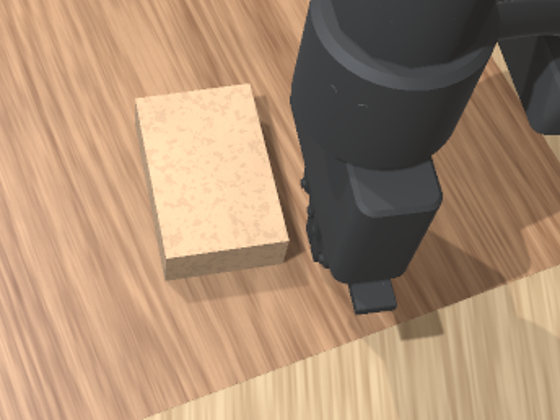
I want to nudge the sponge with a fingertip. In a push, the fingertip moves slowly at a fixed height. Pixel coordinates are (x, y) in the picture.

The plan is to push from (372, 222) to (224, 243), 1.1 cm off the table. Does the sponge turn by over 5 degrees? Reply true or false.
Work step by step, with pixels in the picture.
In the picture, it goes mostly left.
The center of mass is at (208, 180).
The push's line passes below the center of mass.
Pushing left, below the center of mass, turns it clockwise.
Answer: true
